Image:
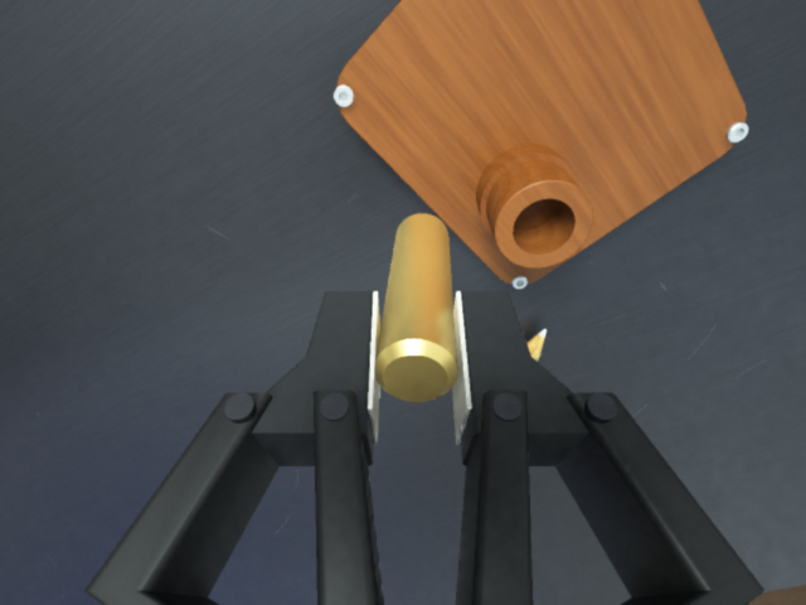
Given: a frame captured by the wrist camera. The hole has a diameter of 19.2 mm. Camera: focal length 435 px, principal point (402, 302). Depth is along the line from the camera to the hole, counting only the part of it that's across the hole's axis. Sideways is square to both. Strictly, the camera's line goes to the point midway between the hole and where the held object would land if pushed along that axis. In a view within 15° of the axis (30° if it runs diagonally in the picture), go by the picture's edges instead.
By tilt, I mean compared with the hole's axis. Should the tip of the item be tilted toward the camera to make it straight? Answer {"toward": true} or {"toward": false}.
{"toward": true}
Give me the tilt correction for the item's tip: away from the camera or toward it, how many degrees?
Toward the camera, 4°
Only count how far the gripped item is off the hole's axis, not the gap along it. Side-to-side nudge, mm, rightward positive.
35.0 mm
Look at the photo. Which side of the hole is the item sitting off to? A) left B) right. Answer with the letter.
A
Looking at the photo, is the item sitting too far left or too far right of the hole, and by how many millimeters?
Too far left, 35.0 mm
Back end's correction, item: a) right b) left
a
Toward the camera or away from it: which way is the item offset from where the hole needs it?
Toward
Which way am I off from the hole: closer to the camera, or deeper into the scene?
Closer to the camera.
